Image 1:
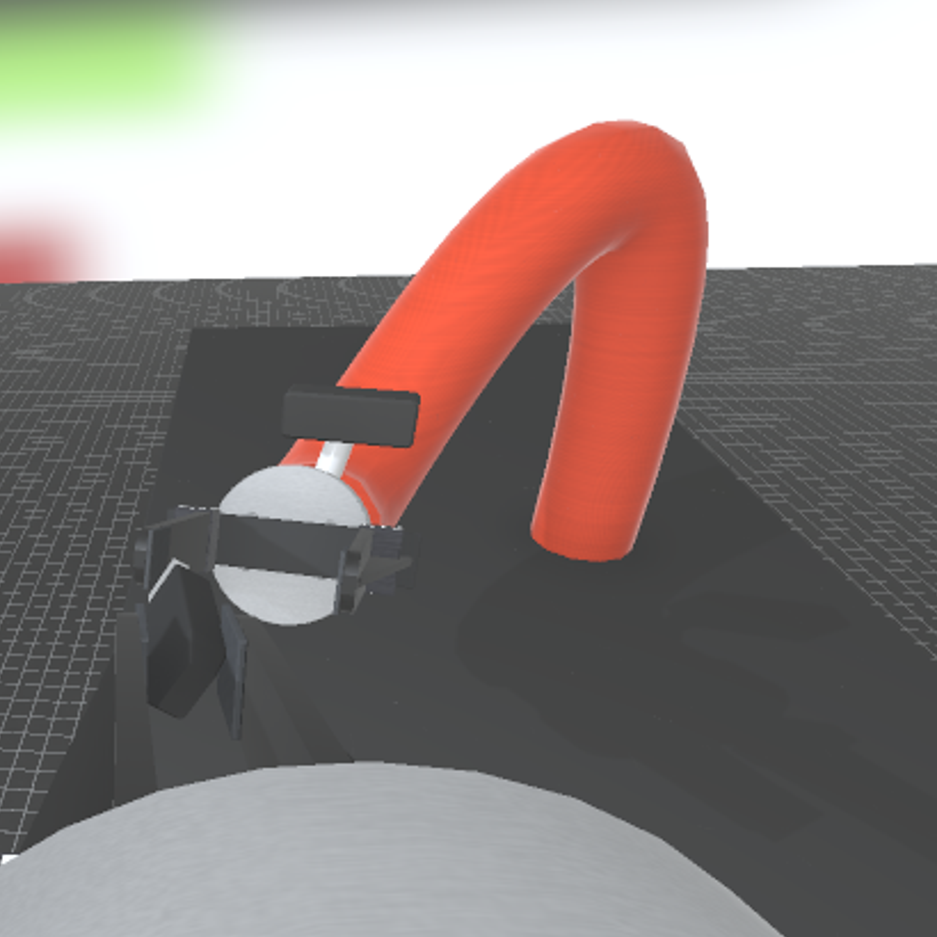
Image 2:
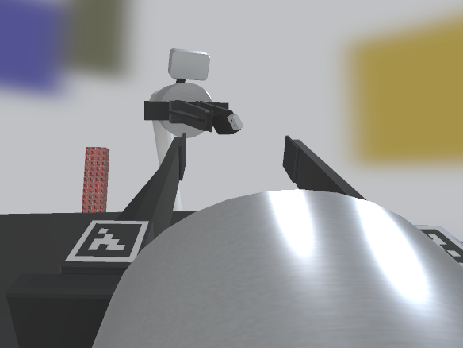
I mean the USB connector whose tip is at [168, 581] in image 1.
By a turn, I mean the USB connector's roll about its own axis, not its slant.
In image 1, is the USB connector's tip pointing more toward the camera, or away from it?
away
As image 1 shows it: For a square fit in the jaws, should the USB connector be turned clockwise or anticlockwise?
anticlockwise
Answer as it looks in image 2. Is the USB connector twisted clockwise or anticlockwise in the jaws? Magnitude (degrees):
anticlockwise, 29.5°
